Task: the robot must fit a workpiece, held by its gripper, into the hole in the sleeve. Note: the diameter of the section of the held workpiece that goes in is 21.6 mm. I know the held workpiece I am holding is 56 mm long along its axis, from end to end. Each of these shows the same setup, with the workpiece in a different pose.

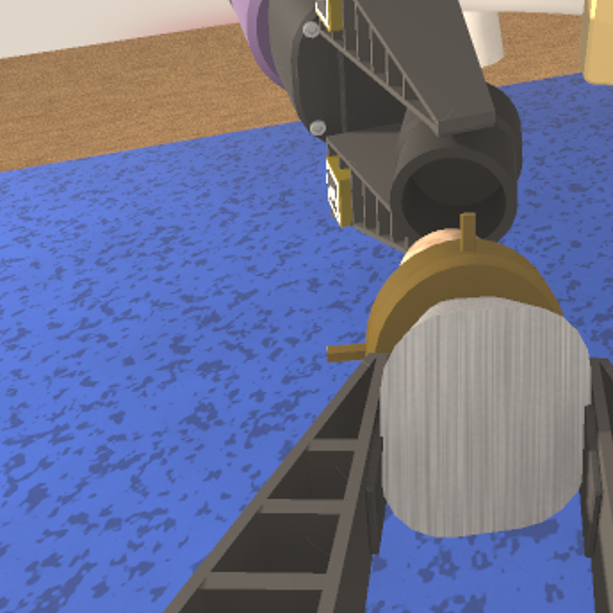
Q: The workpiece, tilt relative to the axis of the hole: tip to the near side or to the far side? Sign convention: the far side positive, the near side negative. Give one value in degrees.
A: +20
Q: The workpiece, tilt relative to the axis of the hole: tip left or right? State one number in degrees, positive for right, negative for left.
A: -8
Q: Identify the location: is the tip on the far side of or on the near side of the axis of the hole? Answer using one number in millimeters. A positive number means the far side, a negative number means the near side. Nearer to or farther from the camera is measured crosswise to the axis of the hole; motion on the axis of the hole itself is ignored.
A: +6

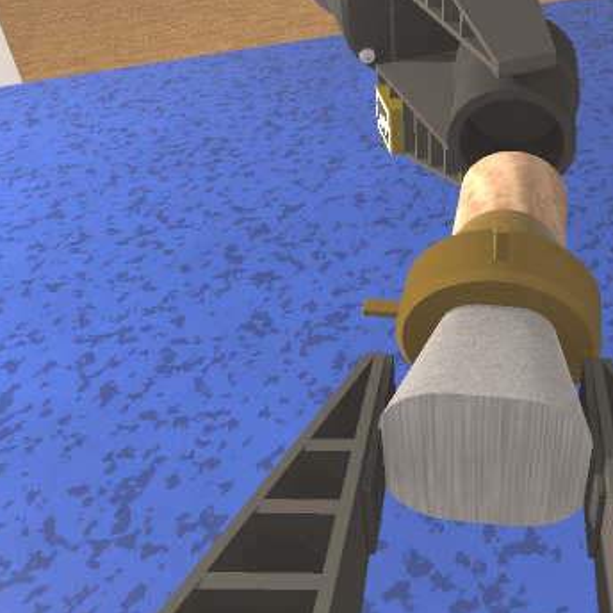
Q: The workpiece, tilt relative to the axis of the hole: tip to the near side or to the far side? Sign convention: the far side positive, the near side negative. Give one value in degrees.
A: -3
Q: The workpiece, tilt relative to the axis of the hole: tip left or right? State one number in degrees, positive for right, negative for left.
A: +2
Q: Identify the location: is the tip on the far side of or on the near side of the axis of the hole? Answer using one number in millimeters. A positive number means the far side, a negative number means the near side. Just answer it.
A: -3
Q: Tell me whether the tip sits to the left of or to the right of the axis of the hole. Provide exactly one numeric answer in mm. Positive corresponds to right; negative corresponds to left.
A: +1

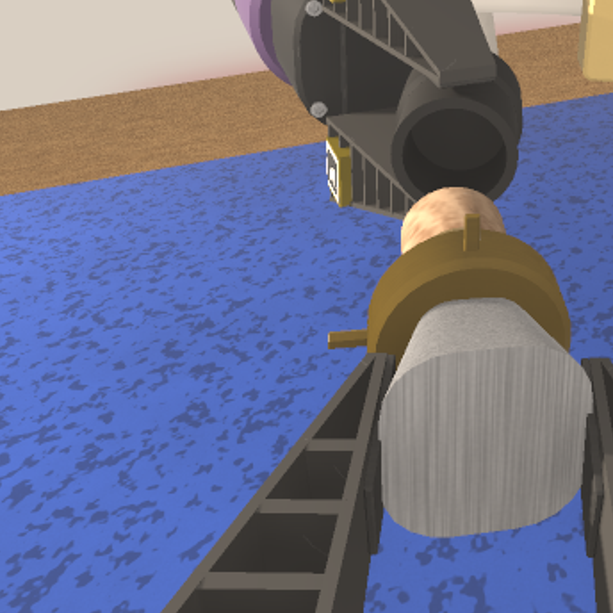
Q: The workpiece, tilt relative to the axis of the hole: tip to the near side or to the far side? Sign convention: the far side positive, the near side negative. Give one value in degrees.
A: +2
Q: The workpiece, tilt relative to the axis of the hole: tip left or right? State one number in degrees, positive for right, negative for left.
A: -9
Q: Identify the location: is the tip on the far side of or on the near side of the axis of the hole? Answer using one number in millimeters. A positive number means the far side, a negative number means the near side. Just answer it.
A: +7
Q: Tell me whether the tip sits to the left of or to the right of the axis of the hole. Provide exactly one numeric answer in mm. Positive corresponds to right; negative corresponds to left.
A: +2

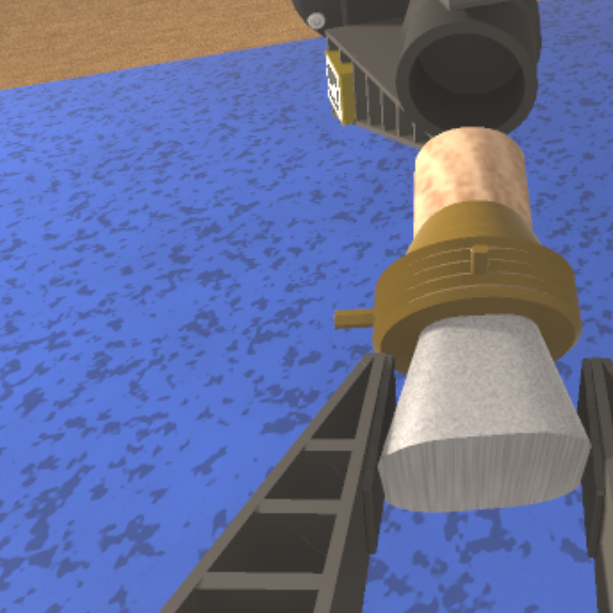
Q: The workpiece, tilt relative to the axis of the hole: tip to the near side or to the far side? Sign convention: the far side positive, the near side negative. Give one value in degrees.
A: -17
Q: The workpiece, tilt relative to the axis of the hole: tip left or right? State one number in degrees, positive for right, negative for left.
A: -6
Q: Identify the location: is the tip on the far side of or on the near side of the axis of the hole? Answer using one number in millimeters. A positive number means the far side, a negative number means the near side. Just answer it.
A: +8
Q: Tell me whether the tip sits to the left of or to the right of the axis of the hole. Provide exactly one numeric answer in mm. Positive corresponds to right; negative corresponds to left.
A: +2

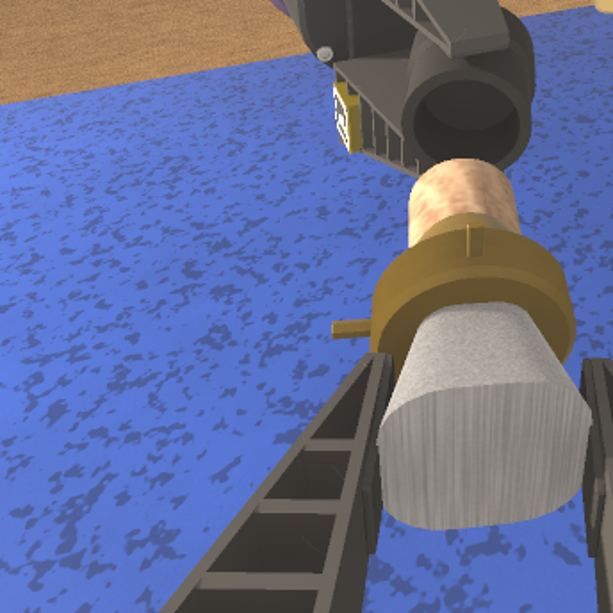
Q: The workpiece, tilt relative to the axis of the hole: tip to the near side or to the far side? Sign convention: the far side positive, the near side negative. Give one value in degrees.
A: -1
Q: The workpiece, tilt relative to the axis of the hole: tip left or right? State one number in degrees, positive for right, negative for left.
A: -7
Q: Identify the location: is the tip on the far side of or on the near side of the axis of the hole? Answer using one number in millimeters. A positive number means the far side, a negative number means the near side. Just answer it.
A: +4
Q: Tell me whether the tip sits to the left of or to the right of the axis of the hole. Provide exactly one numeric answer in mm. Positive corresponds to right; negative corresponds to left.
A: 0
